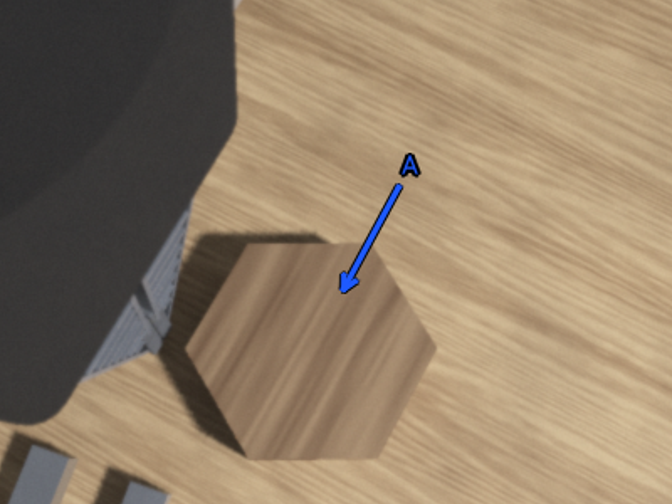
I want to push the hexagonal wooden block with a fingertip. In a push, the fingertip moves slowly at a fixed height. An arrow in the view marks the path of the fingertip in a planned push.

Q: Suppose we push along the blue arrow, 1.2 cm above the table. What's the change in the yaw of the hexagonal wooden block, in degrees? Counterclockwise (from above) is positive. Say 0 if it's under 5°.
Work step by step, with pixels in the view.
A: The push goes from (399, 186) to (343, 289).
In the view, it goes mostly down.
The center of mass is at (308, 354).
The push's line passes through the center of mass.
Pushing down, through the center of mass, slides it with almost no turn.
Answer: 0
